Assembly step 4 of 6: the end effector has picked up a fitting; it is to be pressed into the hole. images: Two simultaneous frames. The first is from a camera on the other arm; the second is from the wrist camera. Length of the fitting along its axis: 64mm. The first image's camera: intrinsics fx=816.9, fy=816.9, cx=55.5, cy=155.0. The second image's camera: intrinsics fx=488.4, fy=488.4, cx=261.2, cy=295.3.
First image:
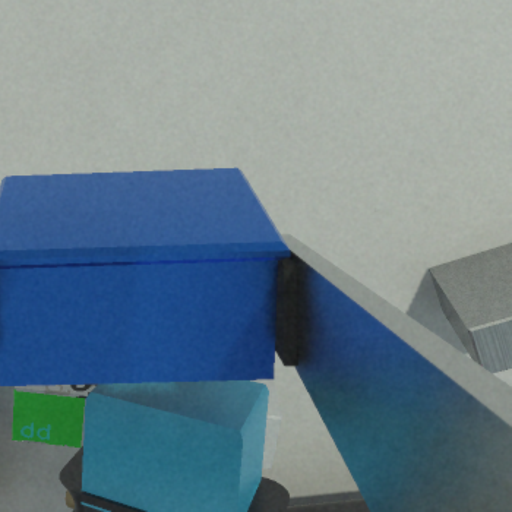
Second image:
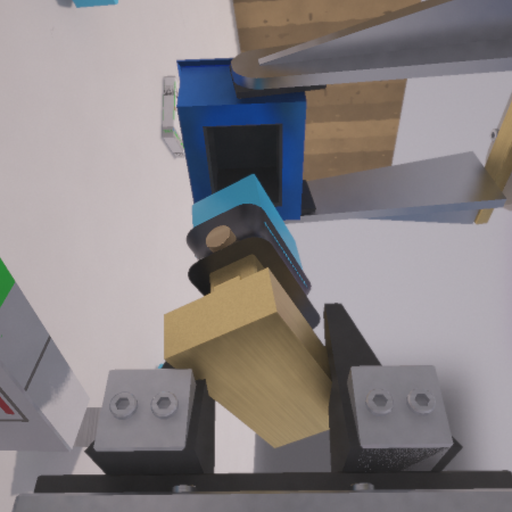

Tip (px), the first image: (179, 387)
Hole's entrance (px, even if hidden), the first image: (129, 328)
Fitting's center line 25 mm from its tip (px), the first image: (171, 502)
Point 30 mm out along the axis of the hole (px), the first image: (132, 461)
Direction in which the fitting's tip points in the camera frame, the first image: [0.03, -0.98, -0.19]
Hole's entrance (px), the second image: (245, 169)
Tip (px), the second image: (245, 221)
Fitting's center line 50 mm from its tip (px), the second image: (267, 344)
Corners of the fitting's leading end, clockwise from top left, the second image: (194, 203), (253, 173), (291, 236), (238, 261)
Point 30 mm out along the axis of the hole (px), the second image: (246, 236)
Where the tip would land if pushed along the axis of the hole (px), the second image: (245, 192)
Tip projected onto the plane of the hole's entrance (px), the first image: (179, 325)
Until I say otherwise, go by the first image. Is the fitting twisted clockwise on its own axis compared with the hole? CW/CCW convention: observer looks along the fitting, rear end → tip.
No
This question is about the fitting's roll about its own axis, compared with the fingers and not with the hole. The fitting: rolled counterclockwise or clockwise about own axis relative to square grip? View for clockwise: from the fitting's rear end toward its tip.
Counterclockwise
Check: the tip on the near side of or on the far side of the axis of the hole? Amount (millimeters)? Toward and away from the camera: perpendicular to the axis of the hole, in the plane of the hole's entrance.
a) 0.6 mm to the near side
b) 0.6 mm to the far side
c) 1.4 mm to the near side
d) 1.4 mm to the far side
d
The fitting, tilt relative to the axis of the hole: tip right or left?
Right
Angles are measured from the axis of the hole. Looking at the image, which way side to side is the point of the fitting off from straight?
Right
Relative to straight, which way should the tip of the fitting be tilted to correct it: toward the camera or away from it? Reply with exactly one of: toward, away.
toward
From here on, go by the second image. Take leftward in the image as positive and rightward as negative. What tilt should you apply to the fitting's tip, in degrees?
-6°
